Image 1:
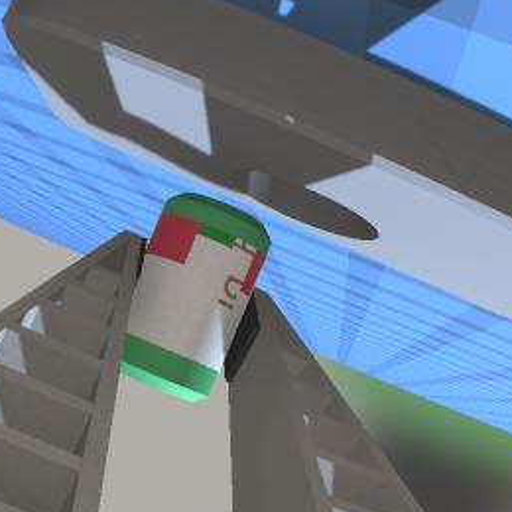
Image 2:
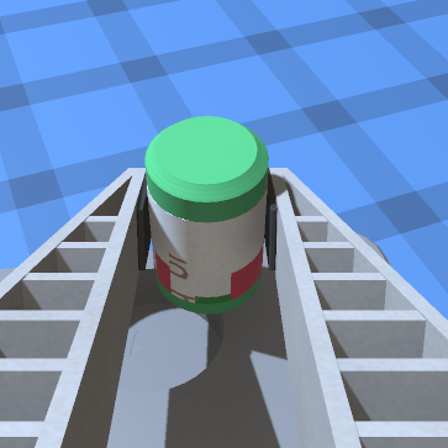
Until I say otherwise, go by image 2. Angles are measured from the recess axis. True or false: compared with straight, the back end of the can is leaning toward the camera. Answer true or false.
true

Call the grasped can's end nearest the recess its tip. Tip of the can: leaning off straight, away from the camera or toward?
Away

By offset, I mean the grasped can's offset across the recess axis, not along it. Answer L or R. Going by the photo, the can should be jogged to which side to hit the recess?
L

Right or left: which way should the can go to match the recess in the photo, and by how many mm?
Left, 11.9 mm

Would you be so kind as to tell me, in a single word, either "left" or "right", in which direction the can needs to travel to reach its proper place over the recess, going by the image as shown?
left

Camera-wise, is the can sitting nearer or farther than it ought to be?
farther
